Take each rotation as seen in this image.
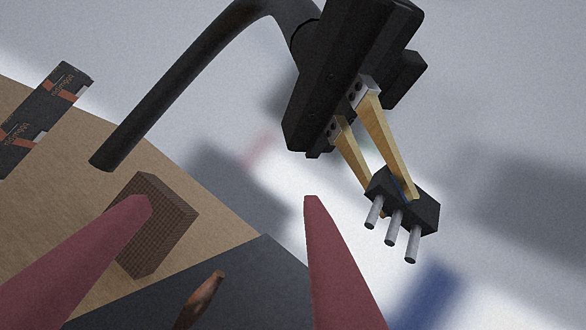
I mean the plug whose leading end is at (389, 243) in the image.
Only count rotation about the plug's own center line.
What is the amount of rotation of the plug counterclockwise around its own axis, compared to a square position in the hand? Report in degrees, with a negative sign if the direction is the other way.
-4.9
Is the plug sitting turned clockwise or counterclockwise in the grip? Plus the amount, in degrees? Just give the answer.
4.9° clockwise
